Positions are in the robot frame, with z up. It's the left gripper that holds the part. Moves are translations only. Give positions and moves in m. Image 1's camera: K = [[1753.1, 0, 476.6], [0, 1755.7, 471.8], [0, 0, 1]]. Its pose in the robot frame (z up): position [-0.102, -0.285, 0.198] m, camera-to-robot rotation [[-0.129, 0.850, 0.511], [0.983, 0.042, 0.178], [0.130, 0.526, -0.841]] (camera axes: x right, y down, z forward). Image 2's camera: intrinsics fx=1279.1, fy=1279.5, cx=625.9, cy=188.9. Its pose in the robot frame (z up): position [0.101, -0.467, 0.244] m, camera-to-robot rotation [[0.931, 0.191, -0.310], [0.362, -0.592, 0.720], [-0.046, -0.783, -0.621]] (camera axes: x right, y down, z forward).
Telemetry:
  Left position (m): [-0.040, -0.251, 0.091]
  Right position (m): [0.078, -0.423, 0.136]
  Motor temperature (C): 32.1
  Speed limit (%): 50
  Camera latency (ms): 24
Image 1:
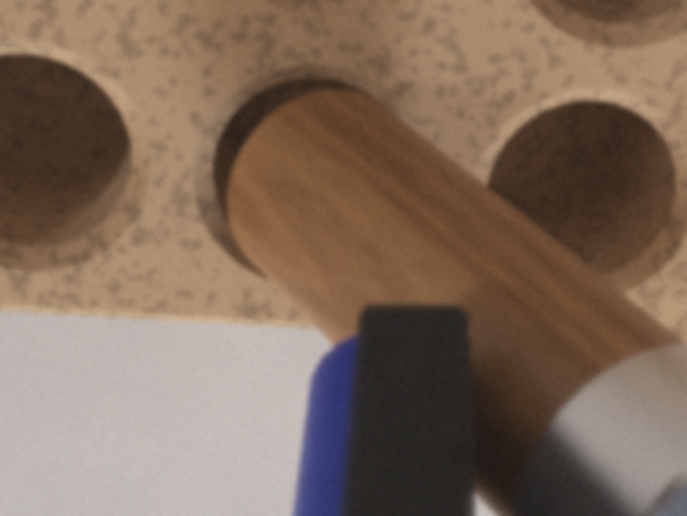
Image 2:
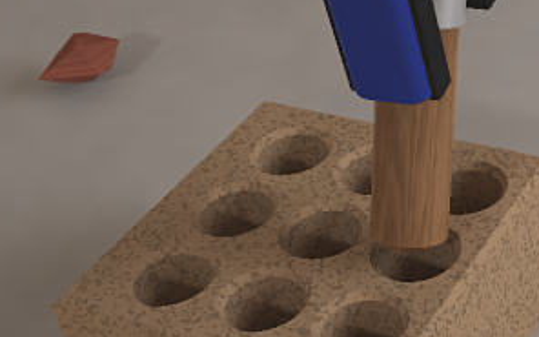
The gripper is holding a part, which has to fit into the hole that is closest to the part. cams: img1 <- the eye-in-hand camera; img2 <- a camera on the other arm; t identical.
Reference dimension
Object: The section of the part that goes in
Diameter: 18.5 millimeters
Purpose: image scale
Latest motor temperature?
32.1 C
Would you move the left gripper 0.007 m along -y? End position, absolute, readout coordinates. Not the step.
[-0.040, -0.258, 0.091]
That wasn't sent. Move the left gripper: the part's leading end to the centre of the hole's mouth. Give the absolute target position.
[-0.039, -0.251, 0.088]
